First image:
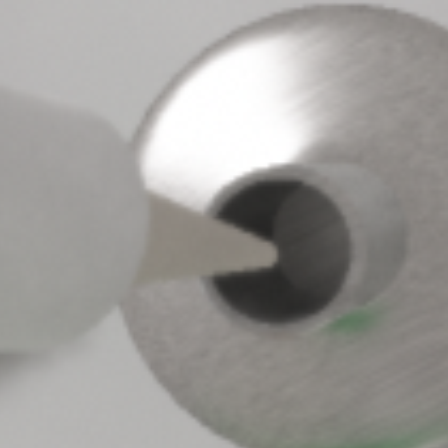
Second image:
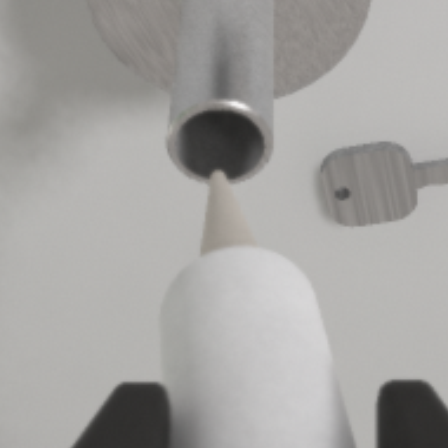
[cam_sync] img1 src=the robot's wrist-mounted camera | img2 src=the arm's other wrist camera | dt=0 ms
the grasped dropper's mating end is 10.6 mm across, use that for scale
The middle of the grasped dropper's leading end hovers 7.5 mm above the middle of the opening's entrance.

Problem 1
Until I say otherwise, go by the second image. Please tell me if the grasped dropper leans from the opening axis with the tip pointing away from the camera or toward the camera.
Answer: away

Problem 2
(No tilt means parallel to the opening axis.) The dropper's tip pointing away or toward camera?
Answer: away

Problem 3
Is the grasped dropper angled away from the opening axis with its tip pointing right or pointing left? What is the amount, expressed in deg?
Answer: left, 4.7 degrees

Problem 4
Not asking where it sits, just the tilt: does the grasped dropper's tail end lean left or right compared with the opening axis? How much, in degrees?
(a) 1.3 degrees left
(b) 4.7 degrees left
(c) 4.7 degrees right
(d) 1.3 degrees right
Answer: c
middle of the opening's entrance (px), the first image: [279, 251]
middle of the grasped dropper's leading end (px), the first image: [266, 254]
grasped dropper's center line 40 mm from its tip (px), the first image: [33, 222]
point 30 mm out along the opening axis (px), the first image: [221, 266]
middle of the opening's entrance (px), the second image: [219, 145]
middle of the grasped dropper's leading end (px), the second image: [218, 177]
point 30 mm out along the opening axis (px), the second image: [211, 288]
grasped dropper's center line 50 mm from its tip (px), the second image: [246, 365]
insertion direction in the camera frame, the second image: [-0.03, -0.55, 0.84]
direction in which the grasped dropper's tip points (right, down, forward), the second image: [-0.13, -0.31, 0.94]
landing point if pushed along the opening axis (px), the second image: [219, 145]
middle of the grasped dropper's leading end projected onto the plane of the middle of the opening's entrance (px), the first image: [278, 251]
